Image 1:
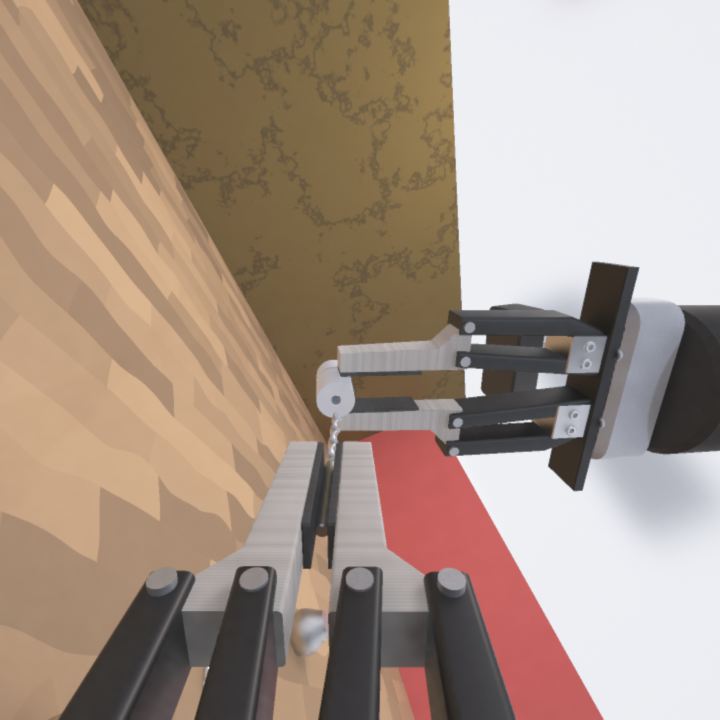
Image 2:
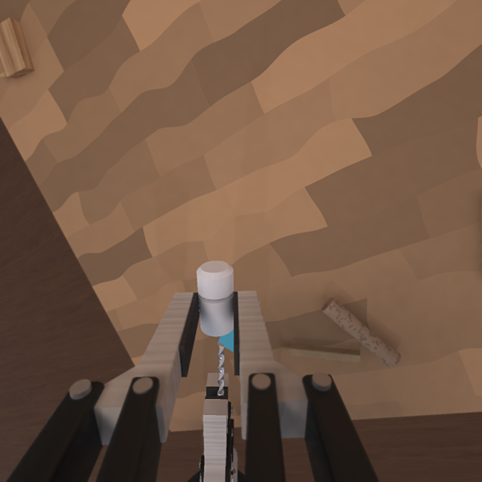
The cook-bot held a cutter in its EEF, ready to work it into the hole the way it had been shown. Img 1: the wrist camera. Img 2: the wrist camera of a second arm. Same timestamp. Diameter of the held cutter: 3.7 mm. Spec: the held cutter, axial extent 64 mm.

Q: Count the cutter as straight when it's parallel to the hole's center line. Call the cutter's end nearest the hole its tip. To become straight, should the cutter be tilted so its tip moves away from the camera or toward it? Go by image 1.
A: It should be tilted so its tip moves toward the camera.

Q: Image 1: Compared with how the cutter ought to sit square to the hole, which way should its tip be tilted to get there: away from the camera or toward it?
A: Toward it
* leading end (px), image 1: (337, 416)
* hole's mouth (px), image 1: (335, 400)
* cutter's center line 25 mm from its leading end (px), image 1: (332, 448)
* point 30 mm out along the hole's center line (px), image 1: (339, 438)
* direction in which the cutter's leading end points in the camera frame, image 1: [0.00, -0.29, 0.96]
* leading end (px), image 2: (220, 344)
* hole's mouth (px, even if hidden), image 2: (217, 325)
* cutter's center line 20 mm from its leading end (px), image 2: (220, 372)
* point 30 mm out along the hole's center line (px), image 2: (219, 374)
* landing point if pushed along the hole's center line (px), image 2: (220, 325)
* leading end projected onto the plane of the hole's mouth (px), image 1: (335, 403)

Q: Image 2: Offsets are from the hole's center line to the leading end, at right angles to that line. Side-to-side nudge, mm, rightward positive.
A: -1.2 mm

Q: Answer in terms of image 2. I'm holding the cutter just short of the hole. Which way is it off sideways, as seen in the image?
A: Right.
